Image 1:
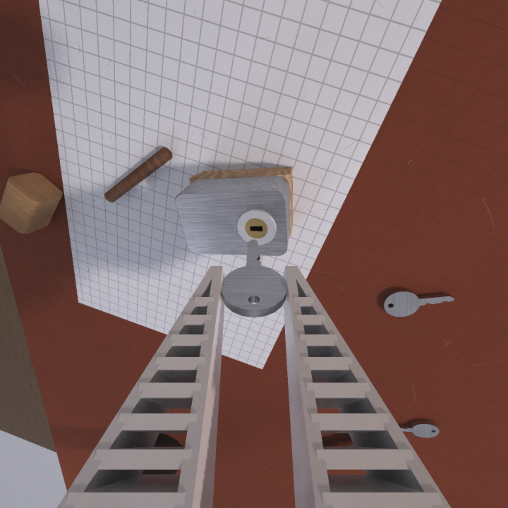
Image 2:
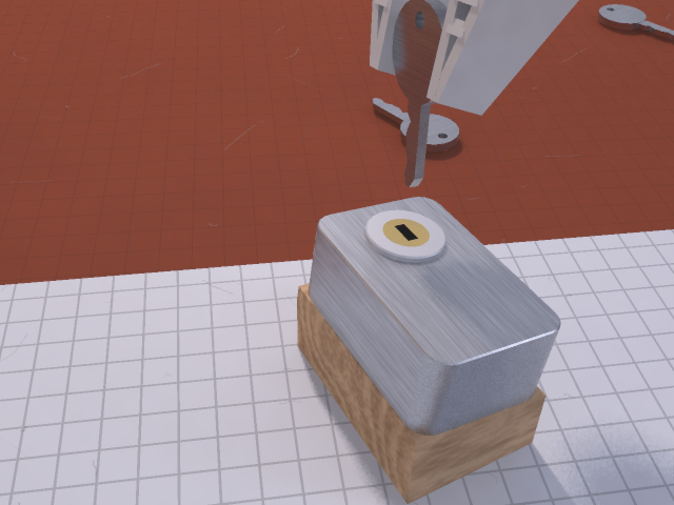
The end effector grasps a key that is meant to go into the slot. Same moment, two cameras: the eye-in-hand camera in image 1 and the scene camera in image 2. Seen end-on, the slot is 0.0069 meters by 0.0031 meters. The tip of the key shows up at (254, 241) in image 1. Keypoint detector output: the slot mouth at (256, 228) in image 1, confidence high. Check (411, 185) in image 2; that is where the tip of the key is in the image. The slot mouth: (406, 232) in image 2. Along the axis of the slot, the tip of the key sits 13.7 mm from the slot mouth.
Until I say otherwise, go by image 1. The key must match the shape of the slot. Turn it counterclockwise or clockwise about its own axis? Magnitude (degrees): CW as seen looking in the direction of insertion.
counterclockwise, 5.6°

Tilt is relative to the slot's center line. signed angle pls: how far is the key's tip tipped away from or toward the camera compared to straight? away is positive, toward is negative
+3.7°

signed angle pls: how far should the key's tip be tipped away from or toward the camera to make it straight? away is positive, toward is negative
-3.7°

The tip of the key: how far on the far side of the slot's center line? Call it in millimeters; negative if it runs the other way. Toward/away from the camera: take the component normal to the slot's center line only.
-0.9

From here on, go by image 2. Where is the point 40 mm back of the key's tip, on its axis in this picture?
(426, 23)

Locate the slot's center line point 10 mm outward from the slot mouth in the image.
(413, 200)

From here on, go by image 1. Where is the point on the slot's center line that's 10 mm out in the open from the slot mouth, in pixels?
(252, 238)

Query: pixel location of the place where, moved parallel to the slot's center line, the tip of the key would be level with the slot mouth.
(258, 227)

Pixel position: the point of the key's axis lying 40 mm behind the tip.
(254, 301)

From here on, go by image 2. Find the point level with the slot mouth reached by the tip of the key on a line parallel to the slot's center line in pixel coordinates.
(401, 229)

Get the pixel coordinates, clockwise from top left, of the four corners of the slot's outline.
(394, 226), (403, 224), (418, 238), (408, 241)

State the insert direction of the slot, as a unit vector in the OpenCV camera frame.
[-0.13, 0.79, 0.59]
